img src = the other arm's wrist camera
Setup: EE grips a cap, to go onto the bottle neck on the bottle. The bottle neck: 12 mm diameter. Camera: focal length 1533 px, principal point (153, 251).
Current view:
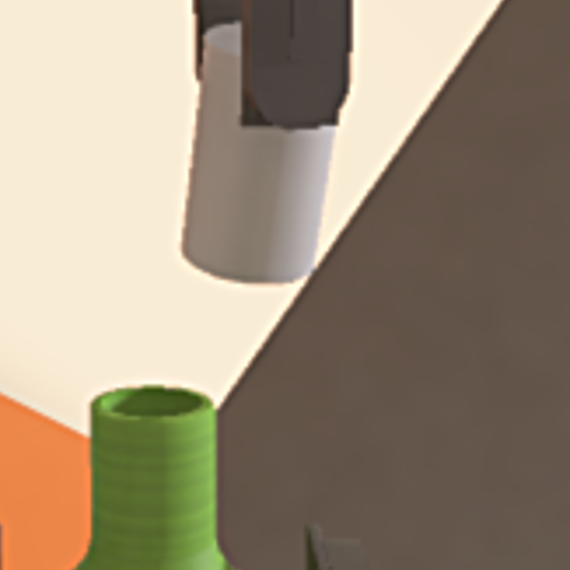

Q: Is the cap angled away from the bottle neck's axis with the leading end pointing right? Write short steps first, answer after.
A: Leading end at (247, 257)
10 mm back along its center line: (257, 185)
If it were straight, that would be at (247, 180)
The difference has a component of 9.0 px right
At about 7.95 px/mm, that's 9.0 / 7.95 = 1.1 mm
Its rear end leans asin(1.1 / 10) = 6° that way, so its leading end points left
So: no

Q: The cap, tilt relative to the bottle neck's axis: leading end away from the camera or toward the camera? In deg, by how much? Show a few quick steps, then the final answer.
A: If it were straight, the cap would be seen about 79° from end-on
It's seen about 67° from end-on
Its rear end leans 79 - 67 = 12° toward the camera, so its leading end points away from the camera
So: away, 12 deg

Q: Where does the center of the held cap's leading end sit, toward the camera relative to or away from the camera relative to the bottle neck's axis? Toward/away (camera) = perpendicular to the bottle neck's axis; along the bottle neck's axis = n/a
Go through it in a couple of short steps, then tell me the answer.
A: Leading end at (247, 257), bottle neck at (152, 401)
Gap along the axis ≈ 3.6 mm
Pushed straight on, it lands at (247, 285)
Its miss has a component of 114.6 px away from the camera
Scale that way ≈ 2.2 px/mm
Offset = 114.6 / 2.2 = 52.1 mm
So: away

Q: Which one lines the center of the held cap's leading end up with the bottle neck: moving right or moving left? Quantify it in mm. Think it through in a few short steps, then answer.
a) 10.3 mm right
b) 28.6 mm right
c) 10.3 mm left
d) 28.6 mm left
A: Leading end at (247, 257), bottle neck at (152, 401)
Gap along the axis ≈ 3.6 mm
Pushed straight on, it lands at (247, 285)
Its miss has a component of 92.5 px right
Scale that way ≈ 8.95 px/mm
Offset = 92.5 / 8.95 = 10.3 mm
So: c
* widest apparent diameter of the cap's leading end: 135 px
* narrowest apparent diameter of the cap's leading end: 53 px
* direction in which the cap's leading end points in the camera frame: [-0.10, 0.91, 0.40]
